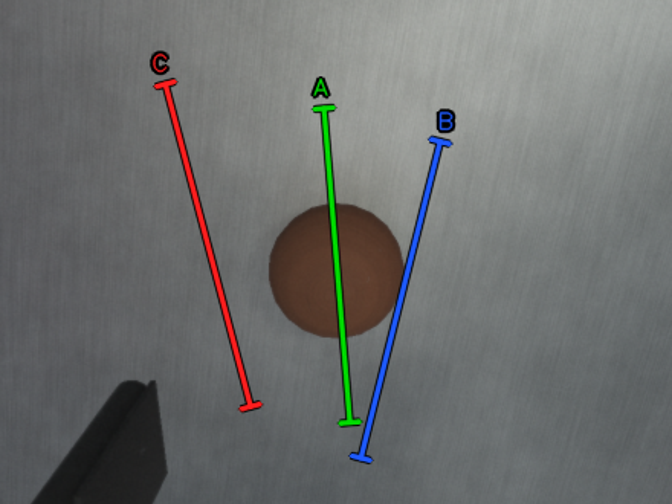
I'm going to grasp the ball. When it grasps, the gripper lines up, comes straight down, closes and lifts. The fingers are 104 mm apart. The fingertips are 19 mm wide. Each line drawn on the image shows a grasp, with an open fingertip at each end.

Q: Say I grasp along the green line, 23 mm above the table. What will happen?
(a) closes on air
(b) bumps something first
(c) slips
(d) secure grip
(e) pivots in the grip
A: d
